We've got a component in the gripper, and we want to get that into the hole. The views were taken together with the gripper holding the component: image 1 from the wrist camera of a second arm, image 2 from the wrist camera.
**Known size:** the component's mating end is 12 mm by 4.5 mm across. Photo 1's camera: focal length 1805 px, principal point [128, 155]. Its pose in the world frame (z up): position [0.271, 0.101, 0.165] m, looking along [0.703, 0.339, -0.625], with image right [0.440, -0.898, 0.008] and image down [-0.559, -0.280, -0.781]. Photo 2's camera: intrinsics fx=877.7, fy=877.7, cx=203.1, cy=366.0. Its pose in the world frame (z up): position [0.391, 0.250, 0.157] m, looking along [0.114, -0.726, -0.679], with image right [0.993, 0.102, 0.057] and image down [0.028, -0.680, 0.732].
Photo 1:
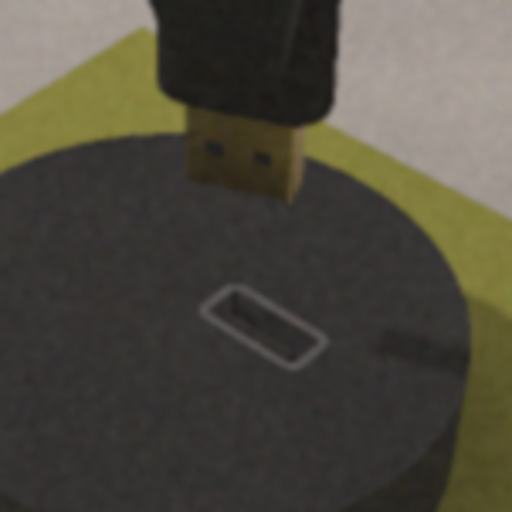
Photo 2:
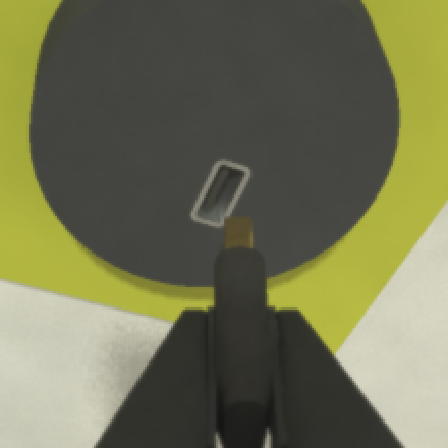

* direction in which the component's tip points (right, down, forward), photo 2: [0.00, -0.72, 0.69]

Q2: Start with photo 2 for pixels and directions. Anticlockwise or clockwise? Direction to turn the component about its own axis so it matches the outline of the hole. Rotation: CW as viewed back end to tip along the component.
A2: clockwise

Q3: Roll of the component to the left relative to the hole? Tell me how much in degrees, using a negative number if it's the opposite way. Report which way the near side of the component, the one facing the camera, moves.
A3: 22
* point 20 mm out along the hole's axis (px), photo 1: [273, 191]
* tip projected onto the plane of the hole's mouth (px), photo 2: [228, 177]

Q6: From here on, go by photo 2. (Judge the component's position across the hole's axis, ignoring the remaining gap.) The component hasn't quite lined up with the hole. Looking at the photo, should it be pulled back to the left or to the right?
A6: It should be pulled back to the left.

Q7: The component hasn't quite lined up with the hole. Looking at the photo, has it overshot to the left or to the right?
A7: It has overshot to the right.
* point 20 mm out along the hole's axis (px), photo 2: [228, 263]
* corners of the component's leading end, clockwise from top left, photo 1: [198, 155], [303, 178], [291, 205], [184, 181]
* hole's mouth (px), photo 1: [263, 325]

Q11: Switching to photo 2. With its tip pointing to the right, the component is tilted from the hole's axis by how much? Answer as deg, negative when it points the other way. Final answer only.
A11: 3
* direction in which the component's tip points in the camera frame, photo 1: [0.03, 0.75, 0.66]
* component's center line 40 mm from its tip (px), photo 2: [244, 422]
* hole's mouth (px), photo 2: [220, 194]

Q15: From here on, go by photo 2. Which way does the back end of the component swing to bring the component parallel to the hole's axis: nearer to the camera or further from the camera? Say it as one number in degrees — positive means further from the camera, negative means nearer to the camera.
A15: 1
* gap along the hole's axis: 19 mm
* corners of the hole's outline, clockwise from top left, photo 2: [220, 163], [246, 171], [219, 223], [194, 216]
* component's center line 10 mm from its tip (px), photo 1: [245, 109]
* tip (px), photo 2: [236, 244]
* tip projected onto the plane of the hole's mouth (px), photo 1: [235, 310]
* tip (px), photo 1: [243, 180]

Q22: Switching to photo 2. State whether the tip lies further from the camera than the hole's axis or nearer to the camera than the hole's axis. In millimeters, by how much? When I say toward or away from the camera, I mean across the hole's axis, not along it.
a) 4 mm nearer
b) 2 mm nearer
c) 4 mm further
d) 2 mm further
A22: a
